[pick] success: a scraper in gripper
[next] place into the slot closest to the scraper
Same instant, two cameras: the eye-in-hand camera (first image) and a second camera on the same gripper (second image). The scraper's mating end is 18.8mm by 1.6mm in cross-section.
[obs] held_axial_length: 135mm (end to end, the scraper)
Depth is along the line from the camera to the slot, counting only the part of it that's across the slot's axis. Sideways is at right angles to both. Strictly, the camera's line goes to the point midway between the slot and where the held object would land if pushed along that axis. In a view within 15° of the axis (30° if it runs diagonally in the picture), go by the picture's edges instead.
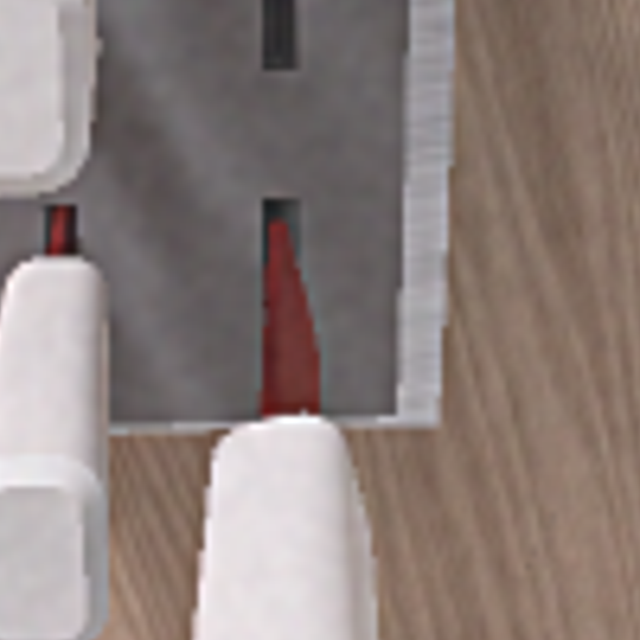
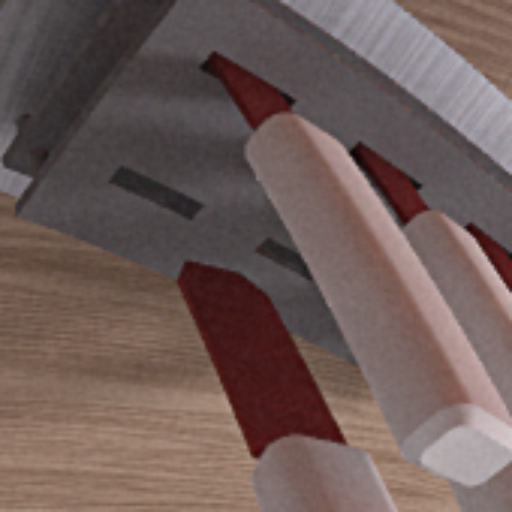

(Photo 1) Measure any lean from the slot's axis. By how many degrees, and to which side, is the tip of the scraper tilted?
7° to the right

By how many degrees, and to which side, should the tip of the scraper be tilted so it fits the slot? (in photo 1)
7° to the left

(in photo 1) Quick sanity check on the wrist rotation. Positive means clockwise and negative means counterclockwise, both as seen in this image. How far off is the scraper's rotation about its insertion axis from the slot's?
-15°

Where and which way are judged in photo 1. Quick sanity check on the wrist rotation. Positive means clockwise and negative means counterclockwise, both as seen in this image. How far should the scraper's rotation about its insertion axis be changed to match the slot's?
15°

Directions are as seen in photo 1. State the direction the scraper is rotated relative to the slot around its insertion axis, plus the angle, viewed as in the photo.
counterclockwise, 15°

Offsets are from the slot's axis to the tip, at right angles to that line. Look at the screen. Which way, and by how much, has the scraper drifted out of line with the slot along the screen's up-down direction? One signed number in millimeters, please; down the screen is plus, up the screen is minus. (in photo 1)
-6 mm

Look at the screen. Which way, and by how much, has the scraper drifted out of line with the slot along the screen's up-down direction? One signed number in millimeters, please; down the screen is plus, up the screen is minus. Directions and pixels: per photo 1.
-6 mm

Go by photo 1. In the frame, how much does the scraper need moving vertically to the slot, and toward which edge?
6 mm, toward the bottom edge

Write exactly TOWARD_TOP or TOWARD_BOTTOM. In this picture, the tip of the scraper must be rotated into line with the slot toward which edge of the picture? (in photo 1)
TOWARD_BOTTOM

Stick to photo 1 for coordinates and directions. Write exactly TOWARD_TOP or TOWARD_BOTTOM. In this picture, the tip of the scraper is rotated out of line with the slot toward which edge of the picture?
TOWARD_TOP
